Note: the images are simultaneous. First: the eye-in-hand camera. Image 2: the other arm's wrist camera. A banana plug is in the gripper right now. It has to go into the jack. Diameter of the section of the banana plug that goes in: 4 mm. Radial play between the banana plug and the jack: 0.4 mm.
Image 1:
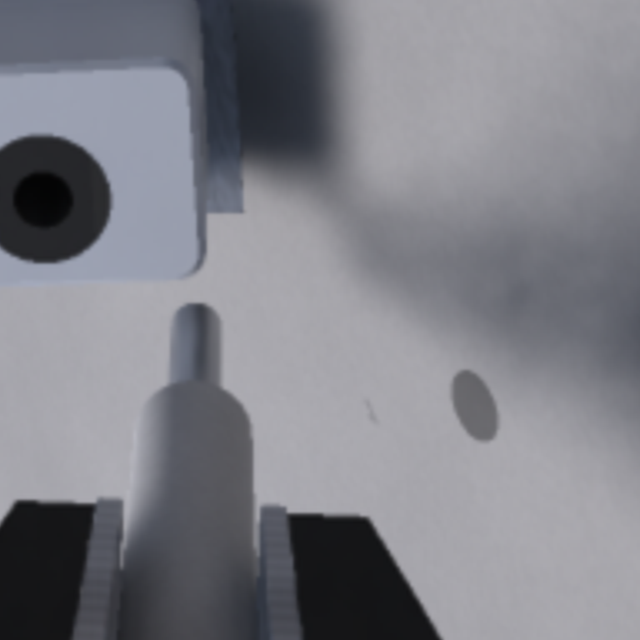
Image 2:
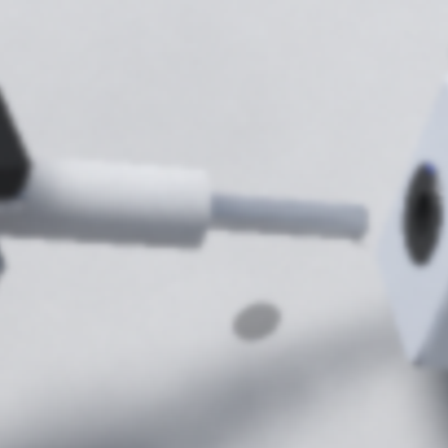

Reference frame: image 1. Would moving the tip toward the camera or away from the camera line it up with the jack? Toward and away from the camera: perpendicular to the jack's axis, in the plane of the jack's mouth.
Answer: Toward

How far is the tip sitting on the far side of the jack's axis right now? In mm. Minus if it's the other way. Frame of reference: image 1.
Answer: 8.6

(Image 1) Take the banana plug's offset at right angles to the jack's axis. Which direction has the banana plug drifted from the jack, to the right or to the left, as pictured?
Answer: It has drifted to the right.

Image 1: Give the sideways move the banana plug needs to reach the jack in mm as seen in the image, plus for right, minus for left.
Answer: -13.2 mm
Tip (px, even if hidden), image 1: (196, 322)
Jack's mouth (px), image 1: (43, 199)
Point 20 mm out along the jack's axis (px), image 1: (18, 307)
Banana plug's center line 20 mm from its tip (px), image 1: (192, 448)
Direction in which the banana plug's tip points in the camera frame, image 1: [0.06, -0.24, 0.97]
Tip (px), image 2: (365, 222)
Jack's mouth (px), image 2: (423, 214)
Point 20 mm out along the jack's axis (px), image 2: (228, 200)
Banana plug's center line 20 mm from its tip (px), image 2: (179, 208)
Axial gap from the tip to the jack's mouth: 0.2 mm
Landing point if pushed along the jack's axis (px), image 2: (366, 222)
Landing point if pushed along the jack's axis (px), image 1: (196, 321)

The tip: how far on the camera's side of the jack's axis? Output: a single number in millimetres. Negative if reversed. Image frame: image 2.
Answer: -15.7
